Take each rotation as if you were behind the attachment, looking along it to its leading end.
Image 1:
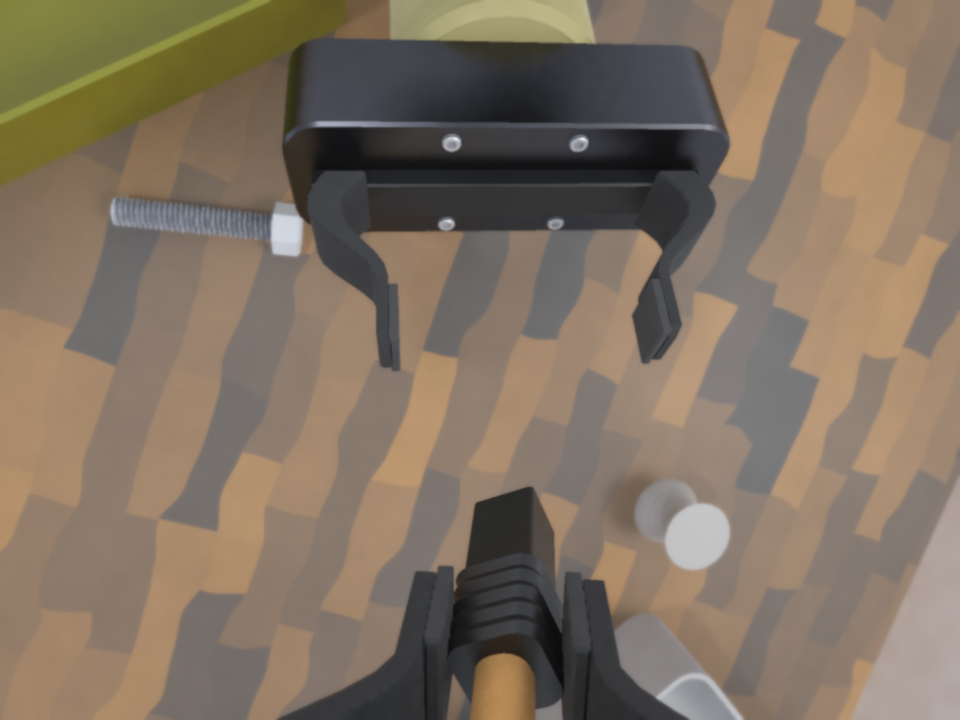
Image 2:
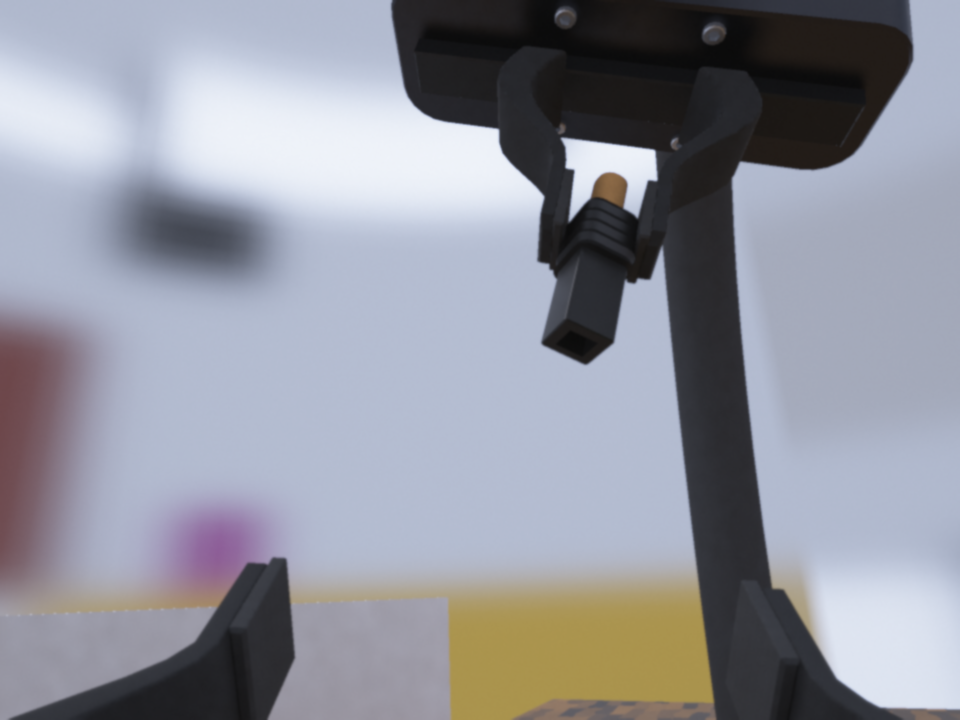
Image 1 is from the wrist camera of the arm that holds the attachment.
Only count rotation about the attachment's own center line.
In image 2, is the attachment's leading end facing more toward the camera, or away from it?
Toward
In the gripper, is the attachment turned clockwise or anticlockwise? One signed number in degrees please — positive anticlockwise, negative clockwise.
24
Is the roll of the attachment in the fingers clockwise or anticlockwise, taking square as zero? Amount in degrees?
24 deg anticlockwise
